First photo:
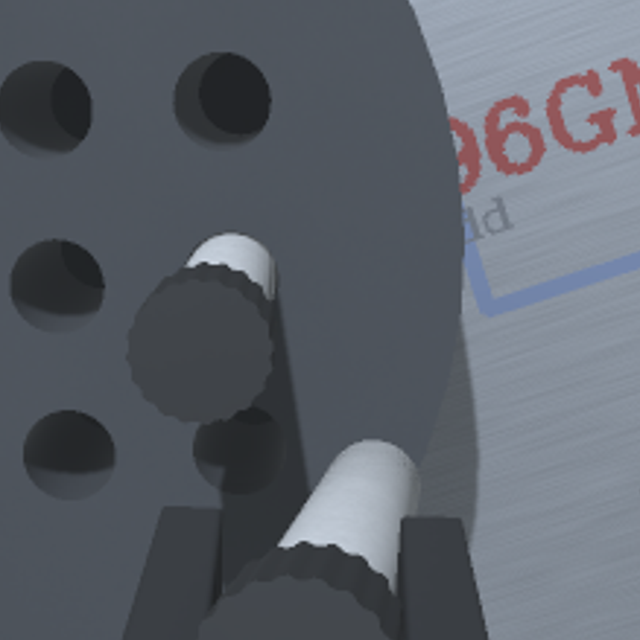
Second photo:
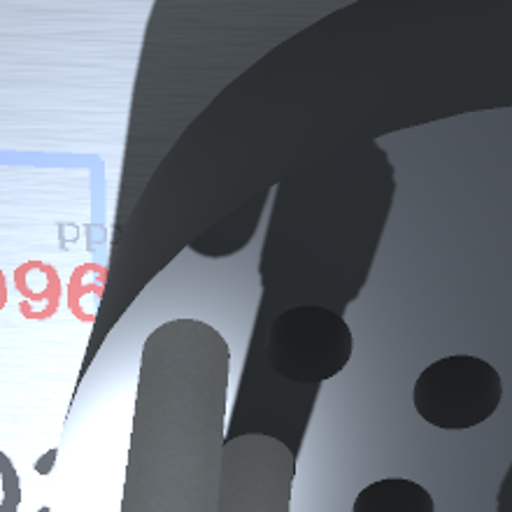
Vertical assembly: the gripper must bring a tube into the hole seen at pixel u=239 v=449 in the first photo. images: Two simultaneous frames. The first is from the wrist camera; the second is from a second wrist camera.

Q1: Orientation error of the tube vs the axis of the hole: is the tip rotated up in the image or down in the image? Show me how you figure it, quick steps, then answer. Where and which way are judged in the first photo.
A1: Tip at (373, 486)
50 mm back along its center line: (343, 559)
If it were straight, that would be at (386, 621)
The difference has a component of 60.4 px up in the image
At about 10.49 px/mm, that's 60.4 / 10.49 = 5.8 mm
Its tail end leans asin(5.8 / 50) = 7° that way, so its tip points down in the image
=> down
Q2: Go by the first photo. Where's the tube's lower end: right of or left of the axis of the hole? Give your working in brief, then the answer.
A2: Tip at (373, 486), hole at (239, 449)
Gap along the axis ≈ 13.8 mm
Pushed straight in, it lands at (370, 459)
Its miss has a component of 131.1 px right
Scale that way ≈ 7.87 px/mm
Offset = 131.1 / 7.87 = 16.7 mm
=> right
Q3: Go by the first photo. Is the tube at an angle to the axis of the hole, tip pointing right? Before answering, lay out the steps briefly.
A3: Tip at (373, 486)
50 mm back along its center line: (343, 559)
If it were straight, that would be at (386, 621)
The difference has a component of 44.4 px left
At about 11.04 px/mm, that's 44.4 / 11.04 = 4.0 mm
Its tail end leans asin(4.0 / 50) = 5° that way, so its tip points right
=> yes
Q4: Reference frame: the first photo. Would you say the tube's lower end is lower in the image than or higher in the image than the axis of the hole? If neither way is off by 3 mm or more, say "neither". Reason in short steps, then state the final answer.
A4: Tip at (373, 486), hole at (239, 449)
Gap along the axis ≈ 13.8 mm
Pushed straight in, it lands at (370, 459)
Its miss has a component of 8.5 px down in the image
Scale that way ≈ 7.62 px/mm
Offset = 8.5 / 7.62 = 1.1 mm
=> neither
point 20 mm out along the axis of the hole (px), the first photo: (230, 488)
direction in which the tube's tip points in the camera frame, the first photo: [0.12, -0.11, 0.99]
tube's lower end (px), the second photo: (186, 350)
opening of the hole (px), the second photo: (308, 345)
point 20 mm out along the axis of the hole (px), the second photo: (300, 428)
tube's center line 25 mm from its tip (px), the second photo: (171, 489)
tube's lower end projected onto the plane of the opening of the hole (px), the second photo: (197, 296)
